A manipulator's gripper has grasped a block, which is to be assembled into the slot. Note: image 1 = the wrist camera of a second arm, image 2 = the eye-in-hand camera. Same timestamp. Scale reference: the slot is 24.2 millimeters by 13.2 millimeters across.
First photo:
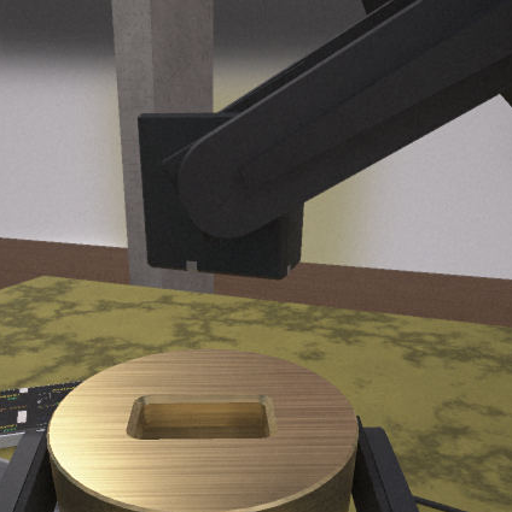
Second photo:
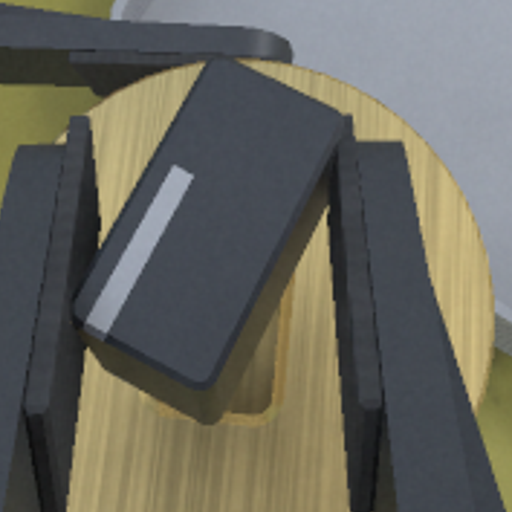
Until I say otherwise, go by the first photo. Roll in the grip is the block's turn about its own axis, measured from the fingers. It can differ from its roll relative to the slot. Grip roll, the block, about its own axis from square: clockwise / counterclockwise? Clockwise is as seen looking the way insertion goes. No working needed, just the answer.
Clockwise
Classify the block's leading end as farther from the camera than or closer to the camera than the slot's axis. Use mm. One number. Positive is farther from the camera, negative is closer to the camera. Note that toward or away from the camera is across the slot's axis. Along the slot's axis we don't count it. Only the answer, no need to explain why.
0.6
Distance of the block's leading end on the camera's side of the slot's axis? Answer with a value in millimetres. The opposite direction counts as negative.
-0.6
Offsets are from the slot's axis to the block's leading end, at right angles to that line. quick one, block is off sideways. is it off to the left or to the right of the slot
to the right
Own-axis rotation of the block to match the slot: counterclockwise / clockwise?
Counterclockwise
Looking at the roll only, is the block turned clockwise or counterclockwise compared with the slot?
Clockwise
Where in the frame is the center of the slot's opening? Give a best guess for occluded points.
(202, 414)
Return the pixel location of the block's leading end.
(224, 264)
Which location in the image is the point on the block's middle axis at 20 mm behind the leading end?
(224, 130)
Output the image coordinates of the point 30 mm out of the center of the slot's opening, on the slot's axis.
(198, 254)
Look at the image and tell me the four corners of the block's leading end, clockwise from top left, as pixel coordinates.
(149, 267), (177, 251), (298, 262), (281, 280)
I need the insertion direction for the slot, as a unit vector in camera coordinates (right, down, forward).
[0.01, 0.90, 0.43]
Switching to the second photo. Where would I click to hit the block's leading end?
(217, 277)
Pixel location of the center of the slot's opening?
(222, 293)
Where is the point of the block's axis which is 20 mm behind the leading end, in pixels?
(211, 219)
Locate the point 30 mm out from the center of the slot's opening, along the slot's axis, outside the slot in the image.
(215, 224)
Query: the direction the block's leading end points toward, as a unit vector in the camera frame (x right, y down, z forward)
[-0.01, 0.45, 0.89]
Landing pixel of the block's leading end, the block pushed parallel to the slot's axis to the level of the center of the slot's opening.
(223, 333)
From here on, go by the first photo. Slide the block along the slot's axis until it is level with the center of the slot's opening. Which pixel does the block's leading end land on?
(225, 412)
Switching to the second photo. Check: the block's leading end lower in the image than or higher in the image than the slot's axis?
Lower
